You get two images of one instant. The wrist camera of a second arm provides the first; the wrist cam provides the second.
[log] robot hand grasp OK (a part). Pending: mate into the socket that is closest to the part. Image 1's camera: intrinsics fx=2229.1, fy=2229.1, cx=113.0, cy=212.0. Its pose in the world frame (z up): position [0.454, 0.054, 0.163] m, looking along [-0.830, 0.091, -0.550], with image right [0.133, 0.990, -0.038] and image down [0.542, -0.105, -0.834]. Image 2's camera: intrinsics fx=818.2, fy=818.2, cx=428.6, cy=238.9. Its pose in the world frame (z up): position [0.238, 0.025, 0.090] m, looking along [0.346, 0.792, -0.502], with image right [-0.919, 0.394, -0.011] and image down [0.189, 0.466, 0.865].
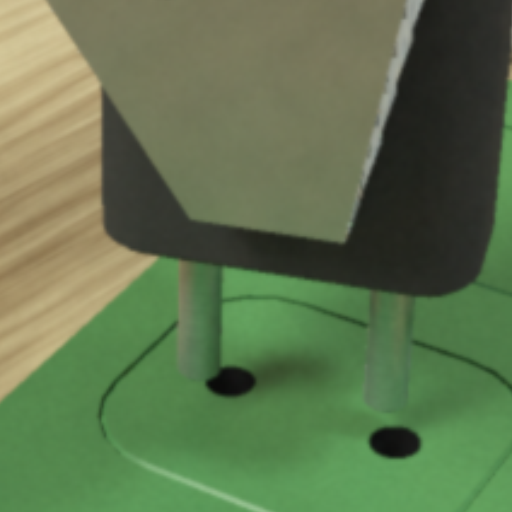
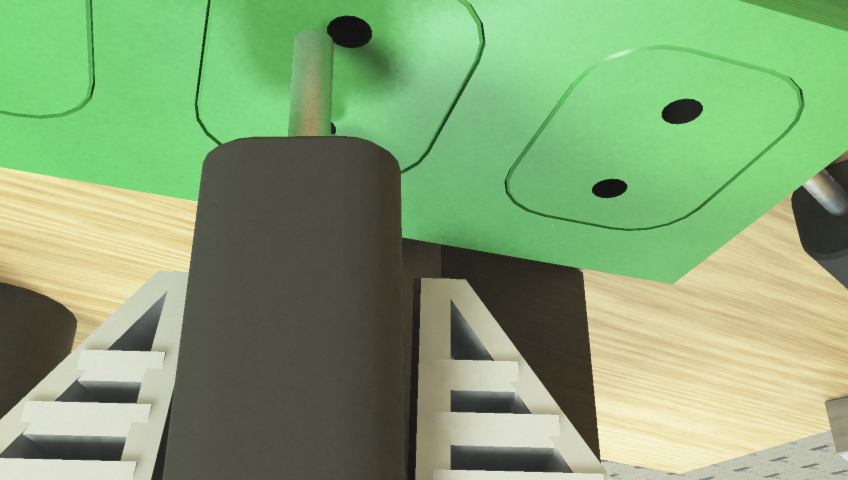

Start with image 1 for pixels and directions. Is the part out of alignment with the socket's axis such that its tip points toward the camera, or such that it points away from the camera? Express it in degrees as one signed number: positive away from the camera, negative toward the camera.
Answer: -2
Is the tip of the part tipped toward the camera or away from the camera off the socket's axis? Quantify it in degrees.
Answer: toward, 2 degrees
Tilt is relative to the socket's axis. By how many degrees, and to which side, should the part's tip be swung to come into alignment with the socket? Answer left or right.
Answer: 2 degrees, right
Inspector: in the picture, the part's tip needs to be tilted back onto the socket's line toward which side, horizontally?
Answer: Right
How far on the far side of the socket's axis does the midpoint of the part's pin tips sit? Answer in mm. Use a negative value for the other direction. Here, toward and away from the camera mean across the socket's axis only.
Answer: -0.4
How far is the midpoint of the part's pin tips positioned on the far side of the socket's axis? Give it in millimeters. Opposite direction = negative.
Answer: -0.4
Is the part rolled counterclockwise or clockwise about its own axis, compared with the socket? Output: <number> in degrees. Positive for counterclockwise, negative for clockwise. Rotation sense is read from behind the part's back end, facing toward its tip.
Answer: 17
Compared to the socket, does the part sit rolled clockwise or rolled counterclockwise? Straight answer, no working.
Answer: counterclockwise
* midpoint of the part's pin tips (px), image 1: (291, 386)
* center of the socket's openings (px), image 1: (311, 411)
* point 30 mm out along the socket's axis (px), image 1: (314, 159)
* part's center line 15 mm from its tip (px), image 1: (296, 260)
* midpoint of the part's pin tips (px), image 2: (322, 94)
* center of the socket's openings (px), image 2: (331, 84)
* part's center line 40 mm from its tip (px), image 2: (307, 419)
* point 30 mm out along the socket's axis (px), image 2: (312, 300)
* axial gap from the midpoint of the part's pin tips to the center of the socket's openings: 3.3 mm
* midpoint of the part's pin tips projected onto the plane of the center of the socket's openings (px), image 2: (324, 73)
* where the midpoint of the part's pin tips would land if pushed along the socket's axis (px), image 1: (290, 413)
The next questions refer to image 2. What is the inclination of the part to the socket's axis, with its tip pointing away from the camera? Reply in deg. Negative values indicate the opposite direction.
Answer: -1
